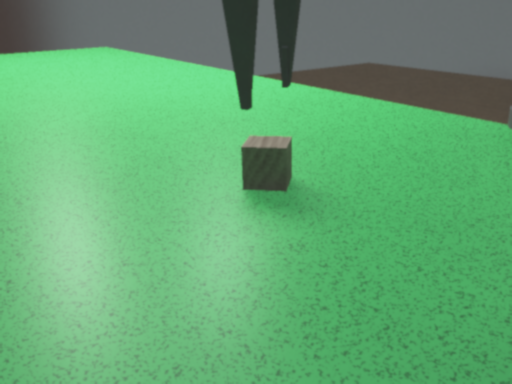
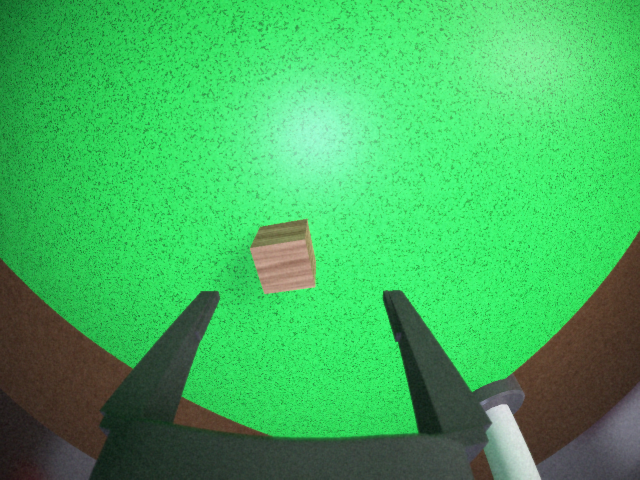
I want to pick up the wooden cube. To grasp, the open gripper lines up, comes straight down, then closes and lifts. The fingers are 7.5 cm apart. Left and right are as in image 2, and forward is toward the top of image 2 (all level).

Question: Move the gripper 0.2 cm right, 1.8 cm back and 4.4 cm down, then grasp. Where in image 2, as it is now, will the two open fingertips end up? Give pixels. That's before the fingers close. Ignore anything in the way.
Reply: (247, 276) and (368, 275)

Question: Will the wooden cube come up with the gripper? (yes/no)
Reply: no

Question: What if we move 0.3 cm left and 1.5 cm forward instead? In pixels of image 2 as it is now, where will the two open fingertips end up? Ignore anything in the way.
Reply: (207, 265) and (378, 264)

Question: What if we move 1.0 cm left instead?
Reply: (201, 294) and (361, 295)
